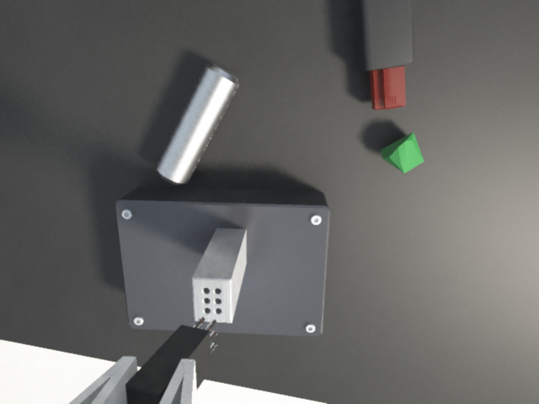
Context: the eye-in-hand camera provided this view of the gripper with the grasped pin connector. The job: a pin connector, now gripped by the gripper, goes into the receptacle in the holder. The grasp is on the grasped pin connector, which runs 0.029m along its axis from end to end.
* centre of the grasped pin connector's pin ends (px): [208, 331]
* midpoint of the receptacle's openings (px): [212, 301]
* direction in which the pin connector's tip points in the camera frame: [0.30, -0.24, 0.92]
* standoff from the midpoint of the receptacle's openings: 13.6 mm
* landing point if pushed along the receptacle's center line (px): [218, 303]
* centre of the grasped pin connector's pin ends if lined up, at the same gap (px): [202, 329]
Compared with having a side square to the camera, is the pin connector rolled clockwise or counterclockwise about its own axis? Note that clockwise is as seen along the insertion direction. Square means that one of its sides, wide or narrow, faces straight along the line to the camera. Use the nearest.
counterclockwise
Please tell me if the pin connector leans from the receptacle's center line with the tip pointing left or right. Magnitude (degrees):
15 degrees right
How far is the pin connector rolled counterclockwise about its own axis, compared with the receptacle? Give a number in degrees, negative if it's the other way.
0
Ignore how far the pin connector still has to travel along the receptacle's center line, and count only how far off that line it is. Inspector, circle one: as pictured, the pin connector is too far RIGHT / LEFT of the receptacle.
Right
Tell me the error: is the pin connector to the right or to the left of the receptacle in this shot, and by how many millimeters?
To the right, 1.9 millimeters
